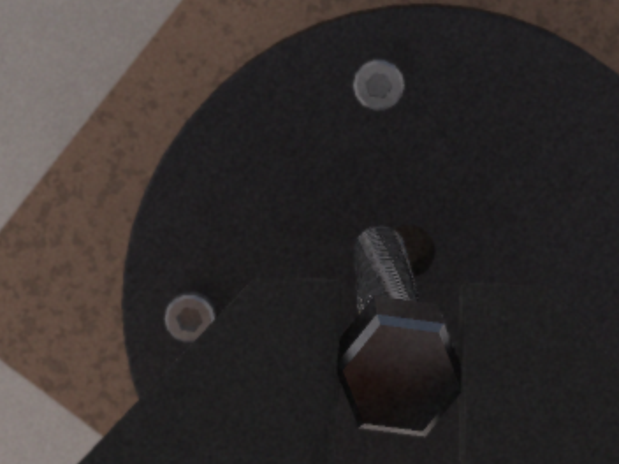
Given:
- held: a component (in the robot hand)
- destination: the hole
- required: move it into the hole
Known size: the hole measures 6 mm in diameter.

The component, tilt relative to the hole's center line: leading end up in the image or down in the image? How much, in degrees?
down, 1°

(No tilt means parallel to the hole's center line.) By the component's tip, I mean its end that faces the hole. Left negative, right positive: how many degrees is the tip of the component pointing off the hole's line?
-2°

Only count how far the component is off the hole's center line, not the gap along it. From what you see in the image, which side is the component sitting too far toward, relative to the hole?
The left

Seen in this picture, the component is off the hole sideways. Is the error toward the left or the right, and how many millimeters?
Toward the left, 3 mm

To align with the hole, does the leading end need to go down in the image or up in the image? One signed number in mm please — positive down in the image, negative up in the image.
6

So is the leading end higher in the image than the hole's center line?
yes

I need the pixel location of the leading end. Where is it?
[379, 250]

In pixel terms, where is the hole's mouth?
[407, 251]

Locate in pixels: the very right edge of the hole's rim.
[435, 251]

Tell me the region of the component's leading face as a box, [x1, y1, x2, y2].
[353, 225, 405, 276]

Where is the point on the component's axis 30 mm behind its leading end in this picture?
[397, 355]

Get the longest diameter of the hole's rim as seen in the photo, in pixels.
54 px

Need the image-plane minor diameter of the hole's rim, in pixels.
53 px

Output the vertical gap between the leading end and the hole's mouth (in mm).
21 mm

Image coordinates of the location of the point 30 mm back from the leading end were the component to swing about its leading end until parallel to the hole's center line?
[381, 366]

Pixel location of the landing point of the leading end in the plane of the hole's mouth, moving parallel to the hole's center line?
[378, 200]

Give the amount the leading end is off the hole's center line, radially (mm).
7 mm
